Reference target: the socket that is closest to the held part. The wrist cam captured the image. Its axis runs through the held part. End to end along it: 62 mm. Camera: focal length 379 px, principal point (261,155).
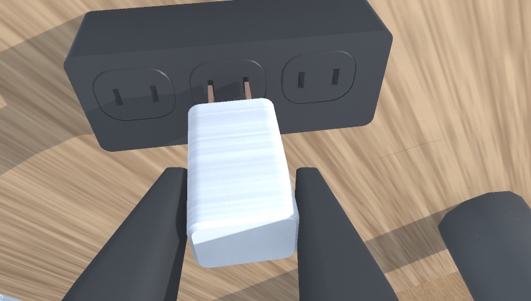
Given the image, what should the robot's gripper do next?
It's lined up and straight, so guide it straight in.

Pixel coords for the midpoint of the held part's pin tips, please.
(229,90)

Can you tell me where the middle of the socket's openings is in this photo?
(228,86)

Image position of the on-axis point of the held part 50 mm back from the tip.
(241,204)

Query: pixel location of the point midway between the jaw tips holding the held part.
(243,182)

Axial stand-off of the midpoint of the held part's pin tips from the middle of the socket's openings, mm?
2.1 mm

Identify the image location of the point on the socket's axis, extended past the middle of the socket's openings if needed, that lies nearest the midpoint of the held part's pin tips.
(229,90)

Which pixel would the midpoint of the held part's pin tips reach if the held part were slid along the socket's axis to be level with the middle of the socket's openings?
(228,86)

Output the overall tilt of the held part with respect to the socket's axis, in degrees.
0°
